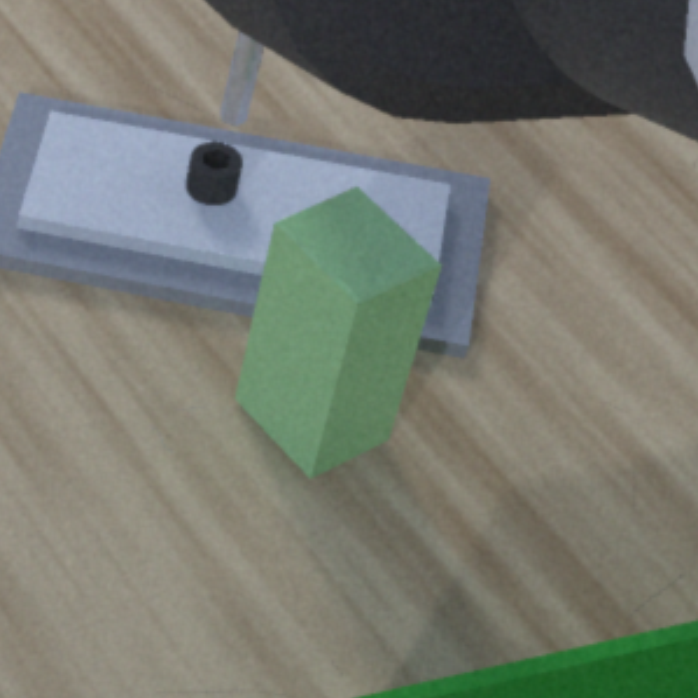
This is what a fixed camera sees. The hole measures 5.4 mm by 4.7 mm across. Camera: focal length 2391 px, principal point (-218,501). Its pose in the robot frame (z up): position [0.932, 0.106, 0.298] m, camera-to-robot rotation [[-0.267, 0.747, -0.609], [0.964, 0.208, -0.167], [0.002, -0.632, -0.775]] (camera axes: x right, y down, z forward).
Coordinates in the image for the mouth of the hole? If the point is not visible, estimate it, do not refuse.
(216,159)
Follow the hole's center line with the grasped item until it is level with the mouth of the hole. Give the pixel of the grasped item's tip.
(224,159)
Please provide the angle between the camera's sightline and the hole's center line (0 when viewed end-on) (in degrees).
48°
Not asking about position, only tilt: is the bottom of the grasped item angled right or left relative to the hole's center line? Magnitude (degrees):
Left, 2°
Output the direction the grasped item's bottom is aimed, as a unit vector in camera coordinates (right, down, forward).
[-0.05, 0.67, 0.74]
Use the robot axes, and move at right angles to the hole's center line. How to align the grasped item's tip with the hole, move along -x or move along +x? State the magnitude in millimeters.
+x, 0.3 mm
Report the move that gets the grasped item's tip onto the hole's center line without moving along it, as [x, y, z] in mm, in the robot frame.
[0.3, -1.3, 0.0]
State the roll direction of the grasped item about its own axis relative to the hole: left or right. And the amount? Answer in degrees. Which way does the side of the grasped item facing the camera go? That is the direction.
Hard to tell from this view: probably between 14° right and 44° right. A closer look or another angle would help.
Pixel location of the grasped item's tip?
(232,118)
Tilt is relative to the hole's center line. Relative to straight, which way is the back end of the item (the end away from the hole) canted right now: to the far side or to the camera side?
Far side
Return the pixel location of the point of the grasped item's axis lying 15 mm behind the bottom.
(249,47)
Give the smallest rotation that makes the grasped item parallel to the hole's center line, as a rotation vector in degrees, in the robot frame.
[2, 3, 0]
